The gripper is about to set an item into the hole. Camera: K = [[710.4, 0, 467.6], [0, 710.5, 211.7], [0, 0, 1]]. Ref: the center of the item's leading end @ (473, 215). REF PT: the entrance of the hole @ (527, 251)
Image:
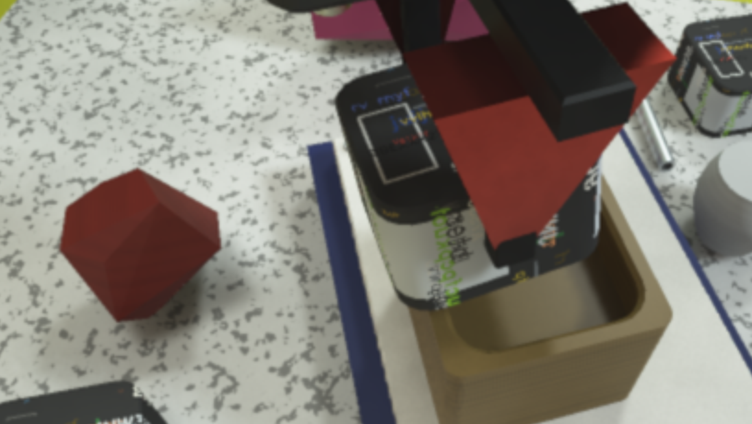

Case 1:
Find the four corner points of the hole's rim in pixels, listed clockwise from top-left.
(415, 197), (580, 165), (651, 309), (463, 356)
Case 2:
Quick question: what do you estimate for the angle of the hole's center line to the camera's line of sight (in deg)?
34 degrees
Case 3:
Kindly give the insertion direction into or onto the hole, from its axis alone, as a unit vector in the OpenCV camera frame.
[-0.04, 0.60, 0.80]
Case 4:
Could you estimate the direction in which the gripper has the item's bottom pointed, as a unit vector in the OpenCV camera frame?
[0.09, 0.70, 0.71]
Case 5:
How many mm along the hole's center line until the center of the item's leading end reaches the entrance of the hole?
16.0 mm
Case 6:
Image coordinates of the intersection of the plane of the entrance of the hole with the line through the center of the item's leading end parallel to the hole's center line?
(470, 258)
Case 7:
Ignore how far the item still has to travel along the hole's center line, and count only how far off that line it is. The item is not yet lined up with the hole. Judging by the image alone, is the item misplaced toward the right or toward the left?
Toward the left
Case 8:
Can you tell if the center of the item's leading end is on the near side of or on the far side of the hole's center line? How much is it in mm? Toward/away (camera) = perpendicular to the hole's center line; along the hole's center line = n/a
Near side, 4.0 mm
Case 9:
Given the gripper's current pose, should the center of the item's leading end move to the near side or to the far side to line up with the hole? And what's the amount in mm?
Far side, 4.0 mm
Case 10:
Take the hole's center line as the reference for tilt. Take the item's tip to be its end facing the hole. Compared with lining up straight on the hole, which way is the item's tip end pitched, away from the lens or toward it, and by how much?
Toward the lens, 7°
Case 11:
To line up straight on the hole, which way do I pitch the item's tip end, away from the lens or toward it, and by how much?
Away from the lens, 7°
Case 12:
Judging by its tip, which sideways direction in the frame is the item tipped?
Right
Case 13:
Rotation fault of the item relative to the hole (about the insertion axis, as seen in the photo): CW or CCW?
CCW
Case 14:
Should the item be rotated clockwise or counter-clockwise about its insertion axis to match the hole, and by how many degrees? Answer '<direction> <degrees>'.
clockwise 4
